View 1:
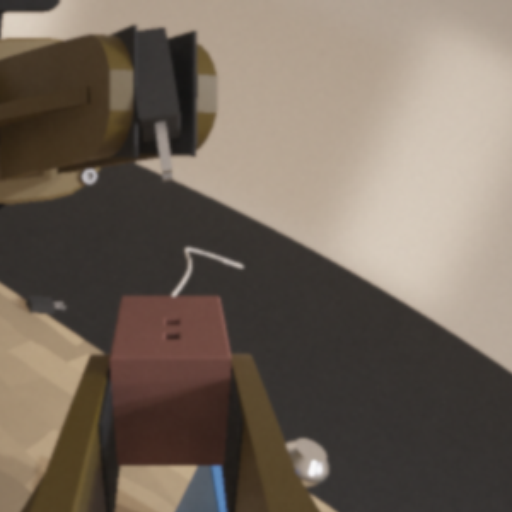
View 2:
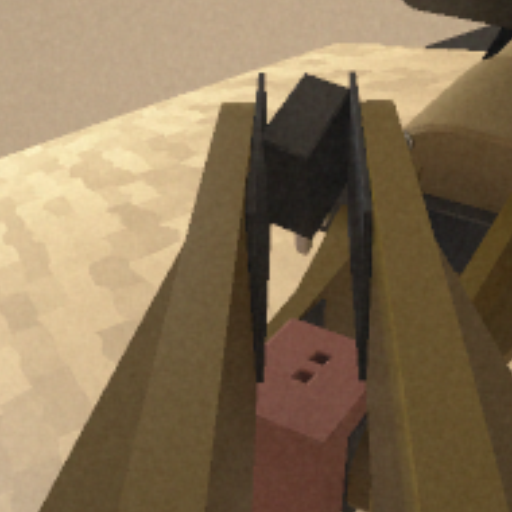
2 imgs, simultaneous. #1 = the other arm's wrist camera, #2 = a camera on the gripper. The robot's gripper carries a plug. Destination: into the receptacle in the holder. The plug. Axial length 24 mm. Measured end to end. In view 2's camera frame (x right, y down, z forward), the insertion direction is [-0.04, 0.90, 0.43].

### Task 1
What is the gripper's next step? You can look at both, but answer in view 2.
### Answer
Swing the plug's tail end 4 deg right and 26 deg farther from the camera, pivoting on its tip. Shift the plug 1 mm right and 4 mm farther from the camera. Then slide it straight in.

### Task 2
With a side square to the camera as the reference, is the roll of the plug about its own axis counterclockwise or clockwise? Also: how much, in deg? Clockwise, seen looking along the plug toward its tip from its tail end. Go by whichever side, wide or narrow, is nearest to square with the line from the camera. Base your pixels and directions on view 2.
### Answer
31 deg clockwise

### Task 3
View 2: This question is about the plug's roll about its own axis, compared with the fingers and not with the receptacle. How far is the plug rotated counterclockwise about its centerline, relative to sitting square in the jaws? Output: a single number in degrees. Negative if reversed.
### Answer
-28
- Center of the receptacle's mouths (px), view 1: (172, 328)
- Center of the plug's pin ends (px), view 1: (167, 175)
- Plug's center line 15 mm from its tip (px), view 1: (154, 89)
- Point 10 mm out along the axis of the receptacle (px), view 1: (172, 271)
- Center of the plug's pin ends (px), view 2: (313, 234)
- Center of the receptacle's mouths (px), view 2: (312, 366)
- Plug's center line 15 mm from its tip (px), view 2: (308, 162)
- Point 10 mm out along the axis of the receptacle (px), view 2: (316, 311)
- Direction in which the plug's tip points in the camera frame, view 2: [0.05, 0.62, 0.78]
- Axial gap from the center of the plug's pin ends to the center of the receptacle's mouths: 25 mm
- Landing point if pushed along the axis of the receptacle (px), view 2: (304, 381)
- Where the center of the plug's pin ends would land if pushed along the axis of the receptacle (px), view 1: (168, 318)

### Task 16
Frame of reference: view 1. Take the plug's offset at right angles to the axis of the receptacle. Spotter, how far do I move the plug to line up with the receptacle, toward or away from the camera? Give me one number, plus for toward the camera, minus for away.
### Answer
+4 mm

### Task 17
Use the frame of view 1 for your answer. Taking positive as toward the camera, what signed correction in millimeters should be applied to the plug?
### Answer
+4 mm
